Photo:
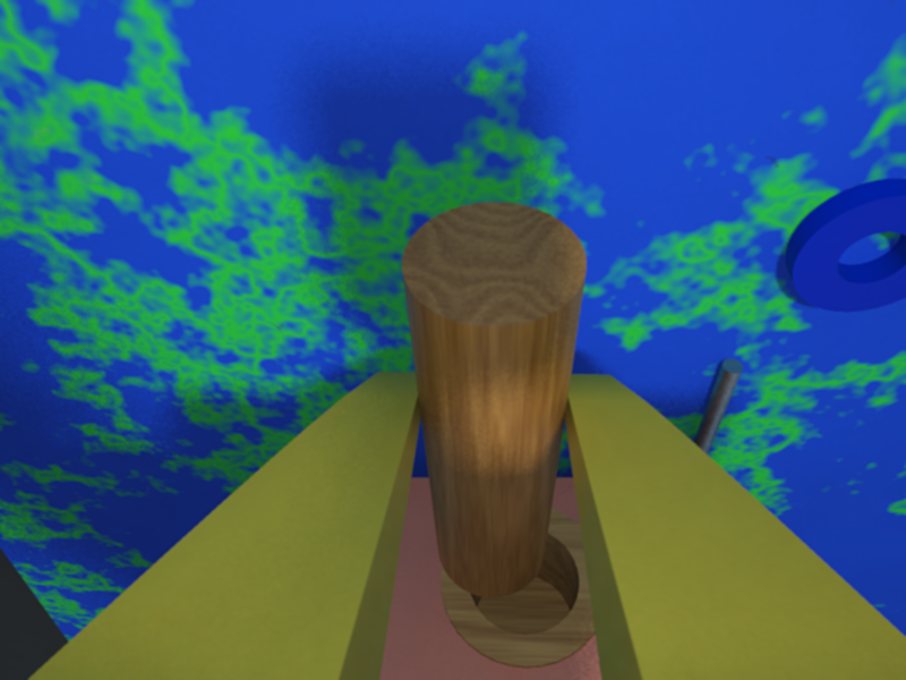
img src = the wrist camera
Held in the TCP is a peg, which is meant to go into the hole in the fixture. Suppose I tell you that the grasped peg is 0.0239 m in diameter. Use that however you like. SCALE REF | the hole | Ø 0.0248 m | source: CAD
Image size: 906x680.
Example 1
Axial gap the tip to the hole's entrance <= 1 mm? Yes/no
No
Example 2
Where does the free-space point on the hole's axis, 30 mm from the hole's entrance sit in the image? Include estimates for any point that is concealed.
(523, 513)
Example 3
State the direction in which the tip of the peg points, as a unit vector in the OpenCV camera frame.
[0.04, 0.66, 0.75]
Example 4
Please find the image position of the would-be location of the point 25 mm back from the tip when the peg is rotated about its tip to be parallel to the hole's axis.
(487, 486)
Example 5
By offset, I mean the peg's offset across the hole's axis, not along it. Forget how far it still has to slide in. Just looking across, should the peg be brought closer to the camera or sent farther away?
closer
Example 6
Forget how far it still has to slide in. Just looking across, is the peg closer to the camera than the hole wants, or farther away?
farther away
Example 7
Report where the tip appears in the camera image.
(491, 544)
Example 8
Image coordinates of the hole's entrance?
(523, 577)
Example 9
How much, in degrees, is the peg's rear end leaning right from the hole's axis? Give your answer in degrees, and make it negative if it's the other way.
2
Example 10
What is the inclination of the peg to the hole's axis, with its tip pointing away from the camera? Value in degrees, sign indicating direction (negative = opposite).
1
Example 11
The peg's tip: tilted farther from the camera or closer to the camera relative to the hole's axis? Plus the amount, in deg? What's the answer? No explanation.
1 deg farther
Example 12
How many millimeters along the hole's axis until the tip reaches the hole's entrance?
6.7 mm
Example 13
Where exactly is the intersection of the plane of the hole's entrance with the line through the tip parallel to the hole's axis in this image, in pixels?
(492, 557)
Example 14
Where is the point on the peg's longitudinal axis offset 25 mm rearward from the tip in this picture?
(491, 488)
